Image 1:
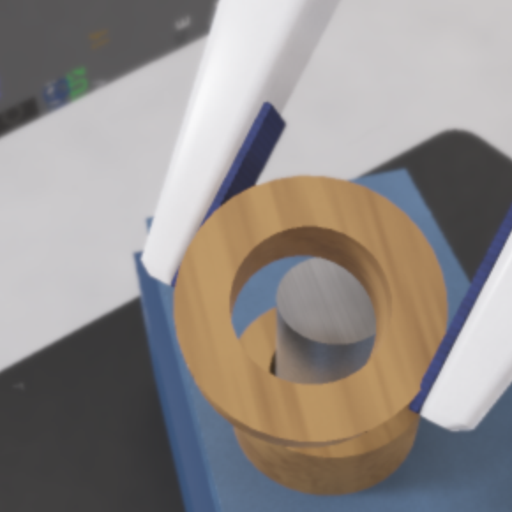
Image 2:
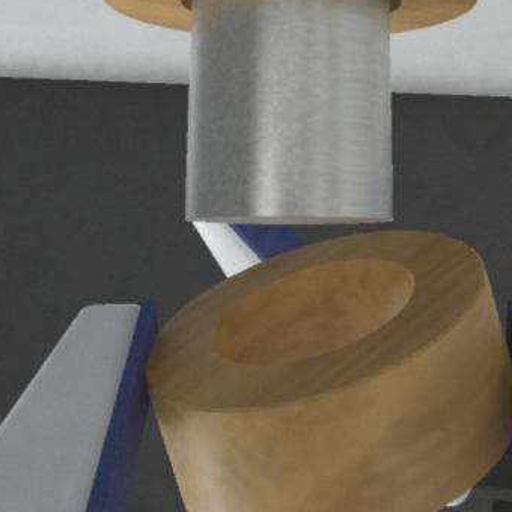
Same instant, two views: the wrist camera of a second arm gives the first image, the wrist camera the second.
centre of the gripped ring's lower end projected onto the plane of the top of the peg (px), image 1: [302, 358]
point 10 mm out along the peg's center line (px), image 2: [288, 320]
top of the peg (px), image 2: [289, 220]

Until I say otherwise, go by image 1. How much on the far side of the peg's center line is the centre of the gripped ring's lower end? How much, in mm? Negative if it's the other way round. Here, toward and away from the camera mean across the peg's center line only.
-14
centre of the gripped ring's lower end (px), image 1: [303, 325]

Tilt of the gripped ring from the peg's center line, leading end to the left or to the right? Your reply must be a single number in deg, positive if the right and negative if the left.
-4

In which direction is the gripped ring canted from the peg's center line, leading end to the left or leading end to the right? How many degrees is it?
left, 4°
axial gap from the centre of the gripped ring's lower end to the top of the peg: 9 mm

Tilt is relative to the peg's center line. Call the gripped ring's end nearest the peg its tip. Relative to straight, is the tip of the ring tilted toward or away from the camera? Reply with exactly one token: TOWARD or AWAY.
AWAY

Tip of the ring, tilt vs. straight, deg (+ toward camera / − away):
-27°
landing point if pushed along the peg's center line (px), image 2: [313, 225]
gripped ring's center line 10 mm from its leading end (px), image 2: [336, 385]

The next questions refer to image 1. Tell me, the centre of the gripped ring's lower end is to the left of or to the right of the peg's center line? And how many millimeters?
left, 5 mm

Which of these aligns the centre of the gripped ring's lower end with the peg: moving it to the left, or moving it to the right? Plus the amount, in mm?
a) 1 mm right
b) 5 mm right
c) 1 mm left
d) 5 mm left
b
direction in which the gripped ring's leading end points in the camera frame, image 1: [-0.02, 0.21, 0.98]
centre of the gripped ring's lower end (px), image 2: [313, 307]
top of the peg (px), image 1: [334, 298]
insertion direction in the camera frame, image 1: [0.01, 0.63, 0.77]
